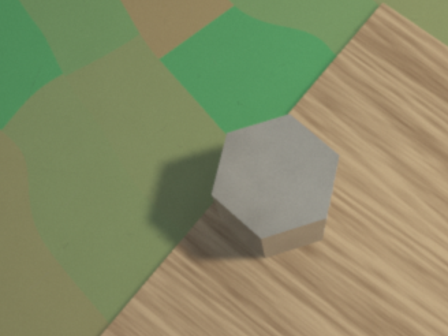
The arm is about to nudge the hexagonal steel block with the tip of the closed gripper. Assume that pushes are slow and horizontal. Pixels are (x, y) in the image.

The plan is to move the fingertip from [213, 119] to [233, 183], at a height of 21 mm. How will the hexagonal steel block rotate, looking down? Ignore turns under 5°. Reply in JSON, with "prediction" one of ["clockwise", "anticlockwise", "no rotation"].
{"prediction": "anticlockwise"}

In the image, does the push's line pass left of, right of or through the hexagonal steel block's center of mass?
Left of it

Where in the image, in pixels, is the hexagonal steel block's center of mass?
[277, 189]
